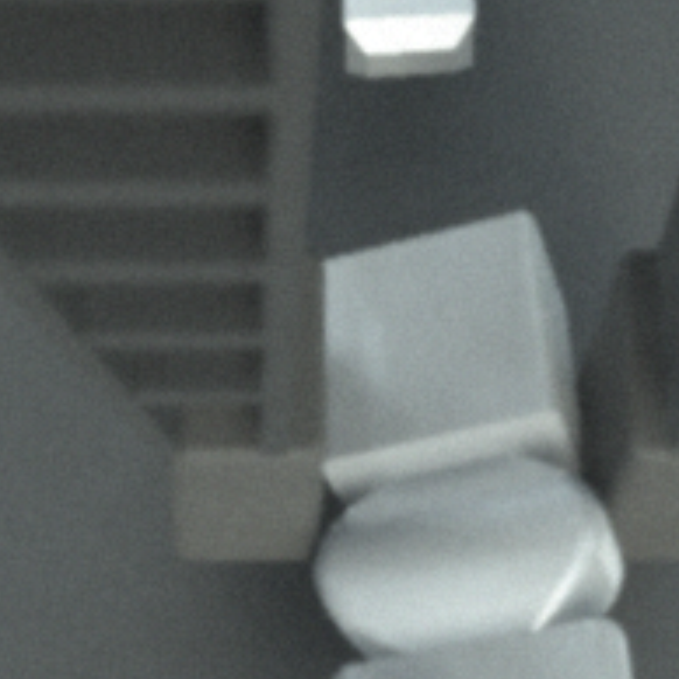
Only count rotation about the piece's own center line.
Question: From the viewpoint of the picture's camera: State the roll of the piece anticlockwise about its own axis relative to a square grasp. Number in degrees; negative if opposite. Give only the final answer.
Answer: +19
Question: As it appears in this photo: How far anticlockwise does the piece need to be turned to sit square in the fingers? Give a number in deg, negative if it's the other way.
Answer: -19
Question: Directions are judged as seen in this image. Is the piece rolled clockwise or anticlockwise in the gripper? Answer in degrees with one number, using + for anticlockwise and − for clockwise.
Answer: +19
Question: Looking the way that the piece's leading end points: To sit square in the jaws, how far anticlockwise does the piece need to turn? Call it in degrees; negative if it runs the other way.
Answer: -19
